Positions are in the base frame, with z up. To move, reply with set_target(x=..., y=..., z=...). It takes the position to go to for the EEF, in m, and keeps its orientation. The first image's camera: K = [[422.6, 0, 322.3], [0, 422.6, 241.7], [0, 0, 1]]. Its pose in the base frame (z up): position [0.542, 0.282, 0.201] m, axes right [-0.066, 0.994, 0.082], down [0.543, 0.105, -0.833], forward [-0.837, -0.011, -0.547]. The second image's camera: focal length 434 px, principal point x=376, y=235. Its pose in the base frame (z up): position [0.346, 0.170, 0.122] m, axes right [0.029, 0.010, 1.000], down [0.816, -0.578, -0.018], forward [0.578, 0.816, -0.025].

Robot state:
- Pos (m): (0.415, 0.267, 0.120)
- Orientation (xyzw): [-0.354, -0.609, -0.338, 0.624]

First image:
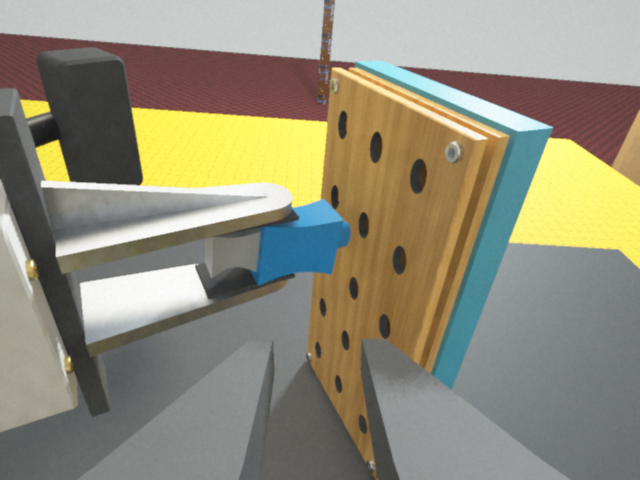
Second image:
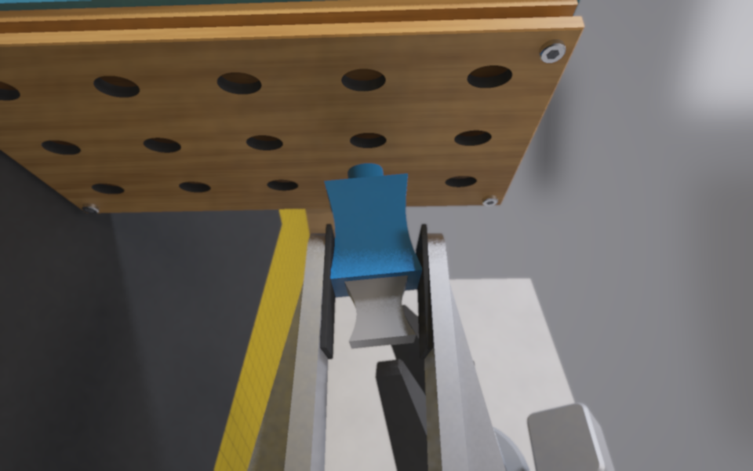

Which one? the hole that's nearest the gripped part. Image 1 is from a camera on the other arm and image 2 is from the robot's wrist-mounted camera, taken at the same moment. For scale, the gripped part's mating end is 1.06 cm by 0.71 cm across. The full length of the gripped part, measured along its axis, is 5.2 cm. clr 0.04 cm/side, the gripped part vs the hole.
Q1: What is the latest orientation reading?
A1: [-0.354, -0.609, -0.338, 0.624]
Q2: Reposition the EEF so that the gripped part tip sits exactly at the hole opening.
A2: set_target(x=0.409, y=0.274, z=0.121)
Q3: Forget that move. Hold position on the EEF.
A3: set_target(x=0.415, y=0.267, z=0.120)
